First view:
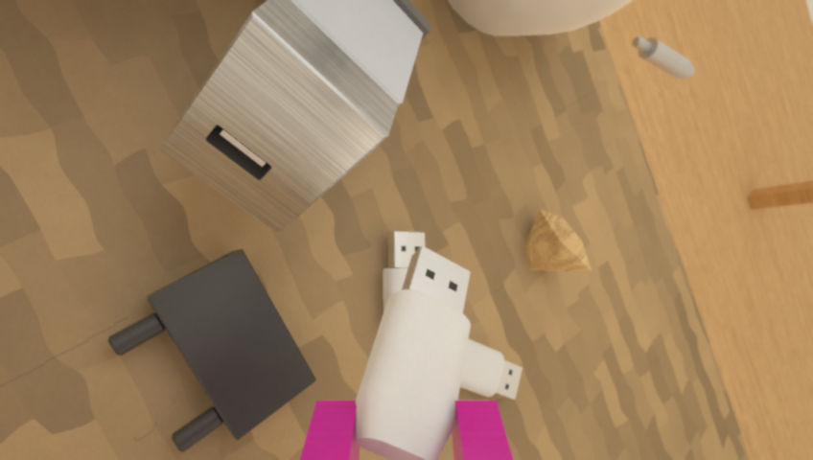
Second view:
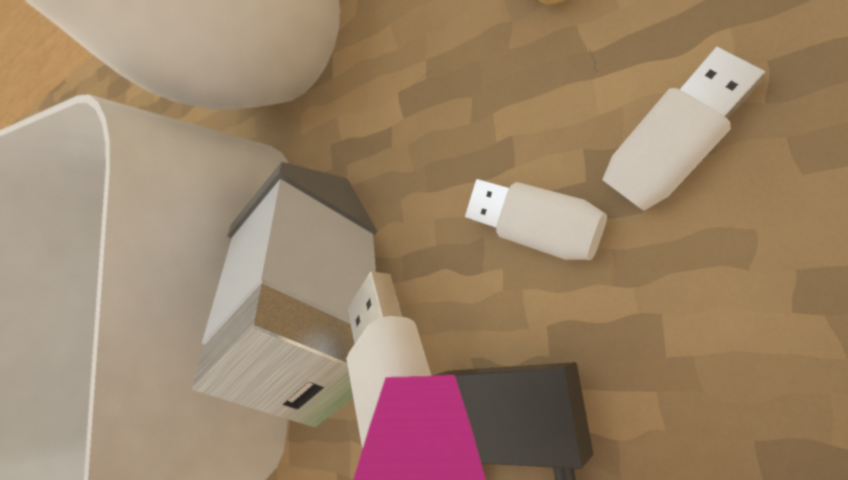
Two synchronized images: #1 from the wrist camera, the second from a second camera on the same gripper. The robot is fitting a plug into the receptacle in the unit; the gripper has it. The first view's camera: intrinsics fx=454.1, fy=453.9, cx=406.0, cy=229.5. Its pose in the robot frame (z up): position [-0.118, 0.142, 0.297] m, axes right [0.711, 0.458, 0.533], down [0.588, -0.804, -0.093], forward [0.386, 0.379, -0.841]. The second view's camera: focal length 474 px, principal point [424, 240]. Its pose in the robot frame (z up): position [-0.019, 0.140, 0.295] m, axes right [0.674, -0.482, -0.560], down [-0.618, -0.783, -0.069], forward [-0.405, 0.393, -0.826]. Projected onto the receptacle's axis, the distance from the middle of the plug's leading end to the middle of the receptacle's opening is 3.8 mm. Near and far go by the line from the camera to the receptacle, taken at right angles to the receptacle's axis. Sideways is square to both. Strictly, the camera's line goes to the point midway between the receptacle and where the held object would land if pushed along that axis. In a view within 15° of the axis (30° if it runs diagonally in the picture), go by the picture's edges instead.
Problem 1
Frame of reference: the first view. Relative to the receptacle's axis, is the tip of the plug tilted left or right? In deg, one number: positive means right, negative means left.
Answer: 4
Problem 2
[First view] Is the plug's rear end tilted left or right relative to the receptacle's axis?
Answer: Left
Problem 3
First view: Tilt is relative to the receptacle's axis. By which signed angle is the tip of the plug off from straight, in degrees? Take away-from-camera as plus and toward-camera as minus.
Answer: -10°
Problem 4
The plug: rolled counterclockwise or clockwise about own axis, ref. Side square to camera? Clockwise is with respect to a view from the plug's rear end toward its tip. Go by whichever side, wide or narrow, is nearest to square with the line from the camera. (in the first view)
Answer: Clockwise
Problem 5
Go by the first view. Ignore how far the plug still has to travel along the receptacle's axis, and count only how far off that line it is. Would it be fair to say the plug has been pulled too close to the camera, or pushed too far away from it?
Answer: pushed
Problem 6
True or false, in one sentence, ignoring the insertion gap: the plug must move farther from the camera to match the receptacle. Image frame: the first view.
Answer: False, it must not move farther from the camera.
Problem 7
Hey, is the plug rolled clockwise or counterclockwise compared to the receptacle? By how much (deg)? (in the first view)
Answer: Counterclockwise, 15°
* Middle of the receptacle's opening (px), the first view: [239, 153]
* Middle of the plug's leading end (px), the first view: [441, 263]
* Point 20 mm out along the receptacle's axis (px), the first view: [188, 218]
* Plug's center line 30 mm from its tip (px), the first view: [407, 403]
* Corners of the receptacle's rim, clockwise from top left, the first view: [217, 123], [273, 167], [259, 181], [204, 139]
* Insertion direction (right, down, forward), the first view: [0.12, -0.64, 0.76]
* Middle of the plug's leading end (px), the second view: [368, 291]
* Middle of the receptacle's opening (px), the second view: [302, 396]
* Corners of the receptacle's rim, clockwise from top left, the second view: [281, 404], [308, 381], [325, 387], [297, 410]
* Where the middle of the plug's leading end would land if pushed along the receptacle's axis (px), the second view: [367, 278]
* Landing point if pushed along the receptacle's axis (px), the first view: [442, 250]
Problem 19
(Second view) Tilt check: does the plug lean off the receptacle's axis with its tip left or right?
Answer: Left
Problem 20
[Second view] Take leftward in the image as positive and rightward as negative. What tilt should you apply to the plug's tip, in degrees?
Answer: -9°
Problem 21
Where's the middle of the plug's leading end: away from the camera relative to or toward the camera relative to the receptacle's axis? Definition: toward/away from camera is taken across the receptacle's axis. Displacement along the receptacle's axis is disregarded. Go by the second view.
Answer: Toward
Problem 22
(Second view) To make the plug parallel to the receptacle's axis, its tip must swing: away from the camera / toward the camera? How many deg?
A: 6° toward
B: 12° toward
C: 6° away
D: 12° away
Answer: C
